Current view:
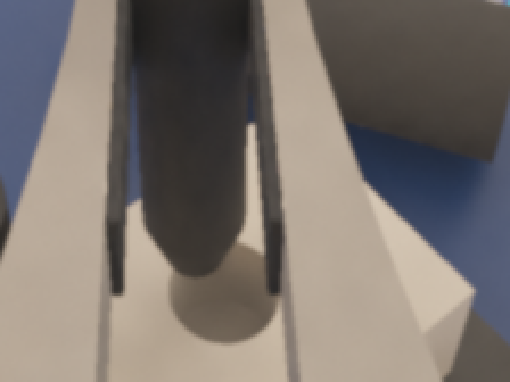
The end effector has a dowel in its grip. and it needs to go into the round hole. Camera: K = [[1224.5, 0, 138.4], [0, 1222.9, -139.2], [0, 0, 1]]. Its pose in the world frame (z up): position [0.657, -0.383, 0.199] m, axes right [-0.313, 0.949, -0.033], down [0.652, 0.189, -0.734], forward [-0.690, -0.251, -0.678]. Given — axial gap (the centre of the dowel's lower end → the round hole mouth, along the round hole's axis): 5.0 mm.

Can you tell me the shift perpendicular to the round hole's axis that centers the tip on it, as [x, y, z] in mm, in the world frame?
[0.5, 3.6, 0.0]
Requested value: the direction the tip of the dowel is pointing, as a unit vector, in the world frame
[0.14, 0.05, -0.99]
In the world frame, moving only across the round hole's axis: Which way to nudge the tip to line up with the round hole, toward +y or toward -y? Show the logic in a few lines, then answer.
Move to the right ≈ 3.3 mm, along [-0.26, 0.97, 0.00]
Move away from the viewer ≈ -1.5 mm, along [-0.97, -0.26, 0.00]
y: 3.3 × 0.97 + -1.5 × -0.26 = 3.6 mm
Answer: +y
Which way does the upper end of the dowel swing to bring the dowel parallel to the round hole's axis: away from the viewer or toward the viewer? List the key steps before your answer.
If it were straight, the dowel would be seen about 29° from end-on
It's seen about 38° from end-on
Its upper end leans 38 - 29 = 9° away from the viewer, so its tip points toward the viewer
Answer: toward
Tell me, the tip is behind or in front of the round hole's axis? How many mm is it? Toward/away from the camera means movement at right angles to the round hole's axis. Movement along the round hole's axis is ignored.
behind, 1.5 mm
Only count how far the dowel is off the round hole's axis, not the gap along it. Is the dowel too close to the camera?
No.
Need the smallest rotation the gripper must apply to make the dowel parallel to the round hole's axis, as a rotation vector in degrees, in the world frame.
[-3, 8, 0]
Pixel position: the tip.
(194, 254)
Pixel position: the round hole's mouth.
(224, 290)
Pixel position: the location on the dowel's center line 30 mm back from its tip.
(190, 55)
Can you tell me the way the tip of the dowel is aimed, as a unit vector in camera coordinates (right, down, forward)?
[0.04, 0.83, 0.56]
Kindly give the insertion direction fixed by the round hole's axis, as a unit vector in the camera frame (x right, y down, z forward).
[0.03, 0.73, 0.68]
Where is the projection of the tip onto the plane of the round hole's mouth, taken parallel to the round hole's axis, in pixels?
(194, 277)
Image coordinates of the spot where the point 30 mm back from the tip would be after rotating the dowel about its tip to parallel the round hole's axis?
(194, 90)
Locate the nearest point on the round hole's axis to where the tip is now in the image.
(224, 267)
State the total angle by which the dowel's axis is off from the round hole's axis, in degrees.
8 degrees
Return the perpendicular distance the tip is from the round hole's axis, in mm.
3.6 mm
